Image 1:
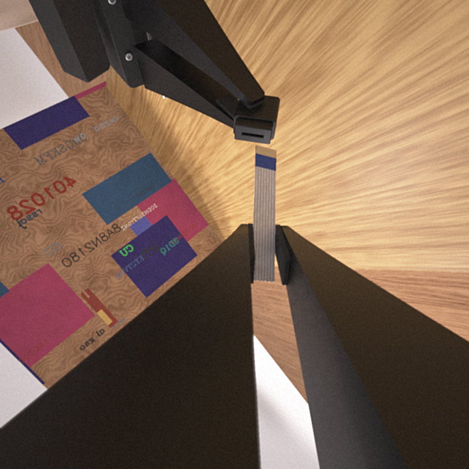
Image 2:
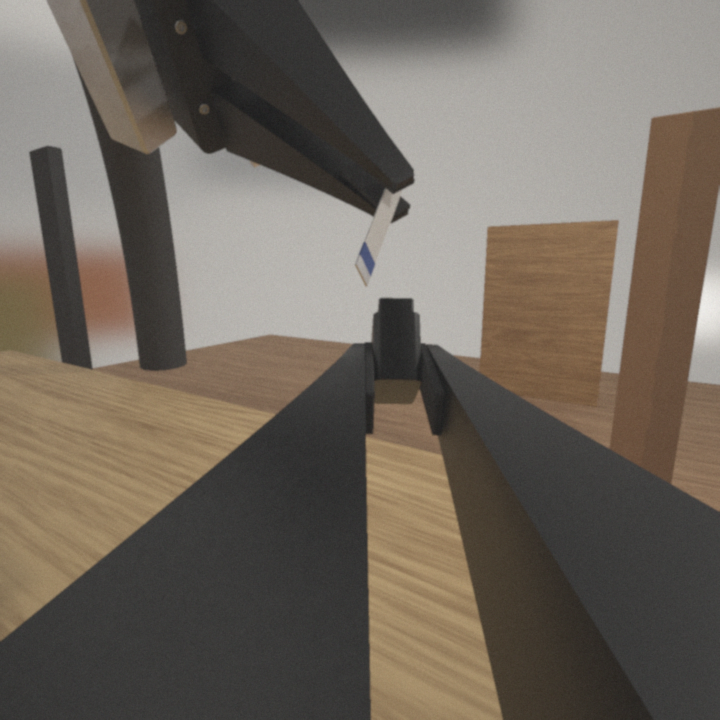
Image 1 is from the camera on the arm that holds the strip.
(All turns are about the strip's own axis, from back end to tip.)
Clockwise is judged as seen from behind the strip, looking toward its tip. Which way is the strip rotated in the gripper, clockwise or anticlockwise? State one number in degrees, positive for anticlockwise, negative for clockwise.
-23
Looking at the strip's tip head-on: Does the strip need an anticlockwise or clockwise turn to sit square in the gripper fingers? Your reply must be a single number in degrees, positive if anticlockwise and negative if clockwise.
-23
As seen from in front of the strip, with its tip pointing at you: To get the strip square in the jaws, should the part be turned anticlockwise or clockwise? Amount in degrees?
Clockwise, 23°
